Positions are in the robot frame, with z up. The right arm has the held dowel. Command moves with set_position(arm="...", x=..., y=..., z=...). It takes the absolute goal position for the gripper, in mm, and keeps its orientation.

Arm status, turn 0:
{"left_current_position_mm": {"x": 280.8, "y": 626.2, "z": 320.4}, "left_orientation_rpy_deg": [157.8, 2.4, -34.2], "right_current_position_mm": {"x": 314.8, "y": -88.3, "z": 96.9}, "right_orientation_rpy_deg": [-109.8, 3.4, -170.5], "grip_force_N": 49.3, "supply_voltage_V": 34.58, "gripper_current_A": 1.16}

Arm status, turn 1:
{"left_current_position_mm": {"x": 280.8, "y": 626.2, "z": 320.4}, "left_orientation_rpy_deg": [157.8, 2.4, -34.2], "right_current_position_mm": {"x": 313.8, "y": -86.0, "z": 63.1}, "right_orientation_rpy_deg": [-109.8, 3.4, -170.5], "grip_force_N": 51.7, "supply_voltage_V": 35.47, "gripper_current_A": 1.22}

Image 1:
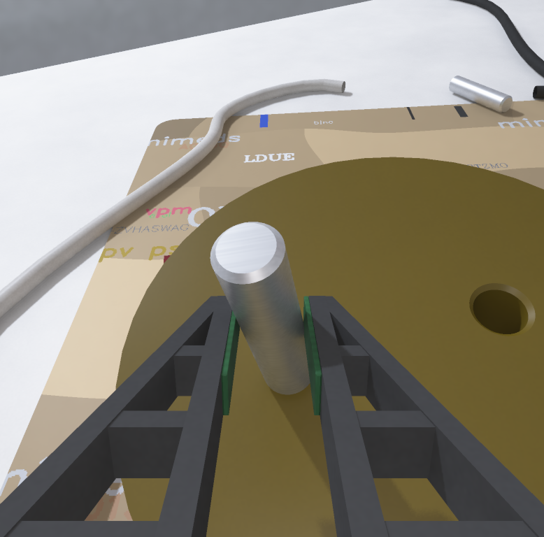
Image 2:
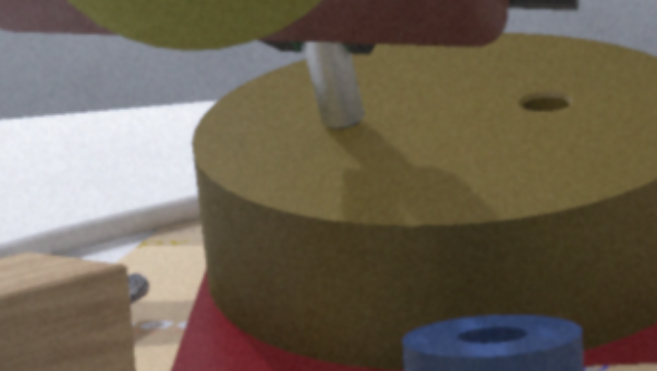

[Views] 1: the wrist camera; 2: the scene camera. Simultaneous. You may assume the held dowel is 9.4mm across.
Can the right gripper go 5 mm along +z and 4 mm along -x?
set_position(arm="right", x=309.8, y=-86.0, z=68.1)
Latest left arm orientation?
[157.8, 2.4, -34.2]
